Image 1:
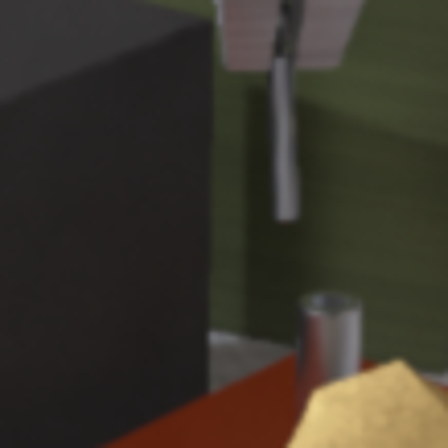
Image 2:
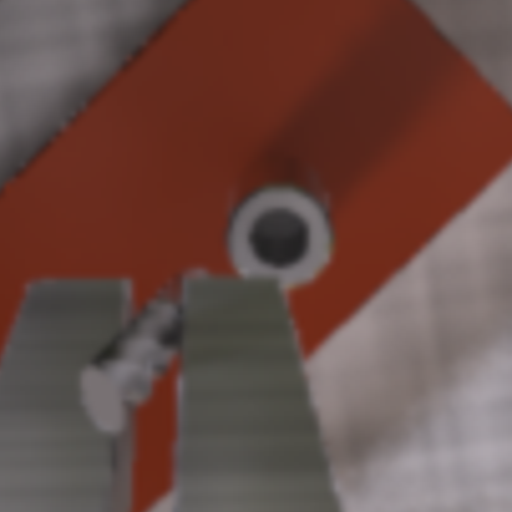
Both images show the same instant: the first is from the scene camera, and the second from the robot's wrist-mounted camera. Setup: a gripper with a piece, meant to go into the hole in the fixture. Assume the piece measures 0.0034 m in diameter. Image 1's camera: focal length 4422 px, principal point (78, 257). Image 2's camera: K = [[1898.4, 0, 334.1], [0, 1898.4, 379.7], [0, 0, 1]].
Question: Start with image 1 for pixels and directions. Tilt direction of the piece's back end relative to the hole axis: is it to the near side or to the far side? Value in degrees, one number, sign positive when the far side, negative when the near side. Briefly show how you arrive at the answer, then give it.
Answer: If it were straight, the piece would be seen about 69° from end-on
It's seen about 75° from end-on
Its back end leans 75 - 69 = 6° to the far side, so its leading end points to the near side
So: +6

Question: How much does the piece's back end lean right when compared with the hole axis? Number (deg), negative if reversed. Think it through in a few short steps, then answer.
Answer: Leading end at (286, 218)
20 mm back along its center line: (280, 70)
If it were straight, that would be at (289, 74)
The difference has a component of 9.5 px left
At about 7.66 px/mm, that's 9.5 / 7.66 = 1.2 mm
Its back end leans asin(1.2 / 20) = 3° that way, so its leading end points right
So: -3

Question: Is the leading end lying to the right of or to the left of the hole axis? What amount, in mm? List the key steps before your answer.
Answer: Leading end at (286, 218), hole at (329, 301)
Gap along the axis ≈ 12.6 mm
Pushed straight in, it lands at (284, 307)
Its miss has a component of 45.1 px left
Scale that way ≈ 7.51 px/mm
Offset = 45.1 / 7.51 = 6.0 mm
So: Left, 6.0 mm

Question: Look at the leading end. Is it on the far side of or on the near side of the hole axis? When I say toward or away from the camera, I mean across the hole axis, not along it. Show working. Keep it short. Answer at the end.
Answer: Leading end at (286, 218), hole at (329, 301)
Gap along the axis ≈ 12.6 mm
Pushed straight in, it lands at (284, 307)
Its miss has a component of 7.4 px to the near side
Scale that way ≈ 2.85 px/mm
Offset = 7.4 / 2.85 = 2.6 mm
So: Near side
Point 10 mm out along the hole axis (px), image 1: (331, 231)
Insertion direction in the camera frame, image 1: [0.00, 0.93, 0.37]
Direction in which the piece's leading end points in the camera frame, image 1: [0.05, 0.96, 0.27]
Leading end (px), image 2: (193, 290)
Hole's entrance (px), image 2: (279, 238)
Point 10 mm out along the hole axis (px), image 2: (281, 262)
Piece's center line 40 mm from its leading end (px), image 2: (128, 369)
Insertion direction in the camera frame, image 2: [-0.04, -0.25, 0.97]
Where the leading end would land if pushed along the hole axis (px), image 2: (199, 258)
